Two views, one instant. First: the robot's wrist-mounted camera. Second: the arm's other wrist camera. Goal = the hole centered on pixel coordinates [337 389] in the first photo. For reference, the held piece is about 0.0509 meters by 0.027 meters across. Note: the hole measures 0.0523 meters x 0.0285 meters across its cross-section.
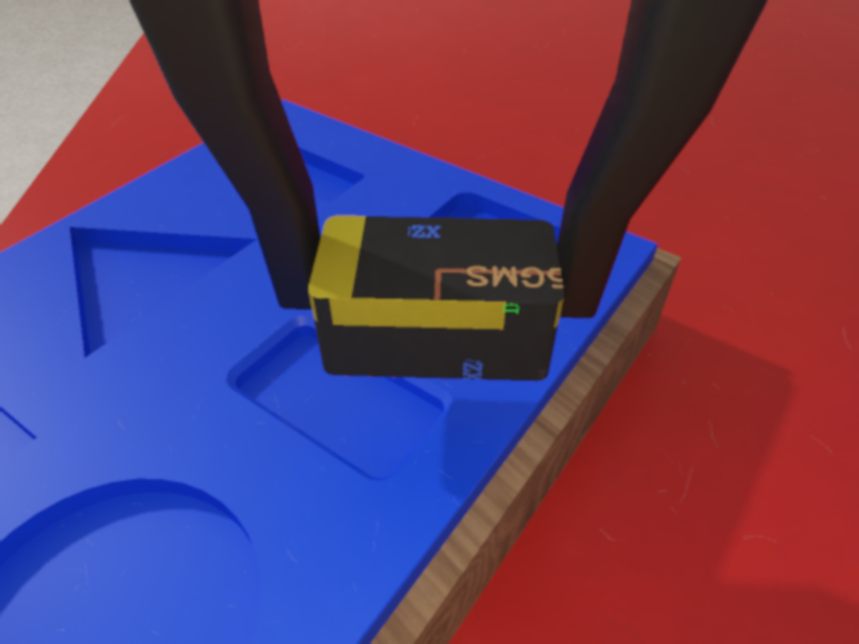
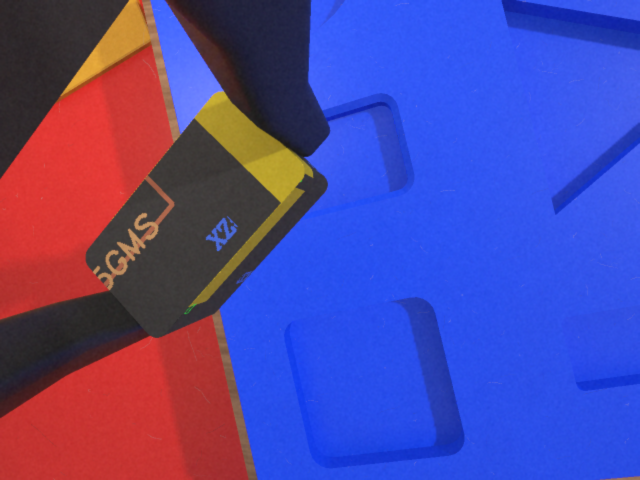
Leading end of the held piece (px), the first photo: (436, 334)
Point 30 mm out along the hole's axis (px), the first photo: (325, 307)
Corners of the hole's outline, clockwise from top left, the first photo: (227, 378), (302, 316), (450, 400), (381, 478)
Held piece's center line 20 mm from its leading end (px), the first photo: (437, 270)
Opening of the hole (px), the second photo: (318, 163)
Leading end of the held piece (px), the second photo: (235, 219)
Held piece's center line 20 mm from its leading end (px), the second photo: (197, 217)
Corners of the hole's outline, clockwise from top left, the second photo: (234, 143), (388, 96), (410, 186), (253, 226)
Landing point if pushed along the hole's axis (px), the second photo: (264, 220)
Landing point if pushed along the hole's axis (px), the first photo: (435, 394)

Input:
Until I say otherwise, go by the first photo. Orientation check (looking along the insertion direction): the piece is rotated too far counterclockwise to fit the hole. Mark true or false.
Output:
True

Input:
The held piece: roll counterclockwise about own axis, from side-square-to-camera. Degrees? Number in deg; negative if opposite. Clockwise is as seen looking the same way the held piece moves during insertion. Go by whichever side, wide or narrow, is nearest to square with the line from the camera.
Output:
-2

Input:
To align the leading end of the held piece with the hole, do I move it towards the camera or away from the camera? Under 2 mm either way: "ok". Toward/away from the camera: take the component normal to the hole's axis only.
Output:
Away

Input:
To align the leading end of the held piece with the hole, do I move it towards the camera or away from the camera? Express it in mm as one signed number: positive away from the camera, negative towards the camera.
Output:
4
